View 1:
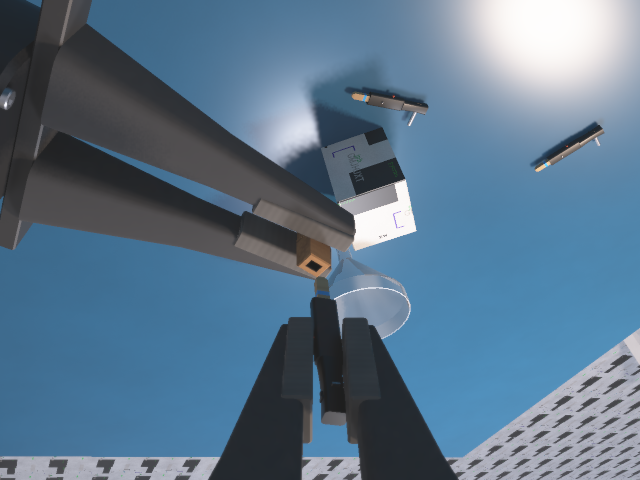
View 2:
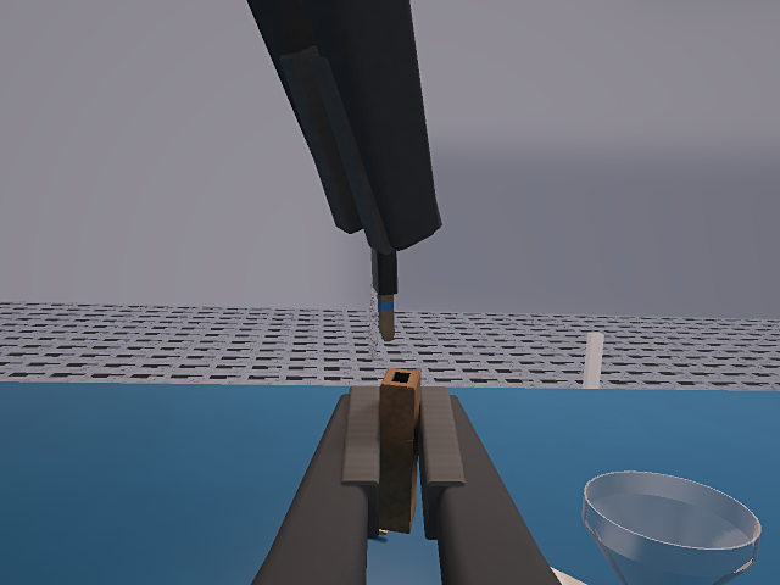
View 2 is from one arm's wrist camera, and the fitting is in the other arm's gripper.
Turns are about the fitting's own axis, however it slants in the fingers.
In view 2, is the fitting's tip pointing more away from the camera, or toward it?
Away
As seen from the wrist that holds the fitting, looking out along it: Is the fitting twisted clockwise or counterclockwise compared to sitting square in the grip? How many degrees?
15° clockwise
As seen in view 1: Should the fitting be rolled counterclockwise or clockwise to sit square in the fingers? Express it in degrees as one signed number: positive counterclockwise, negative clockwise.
15
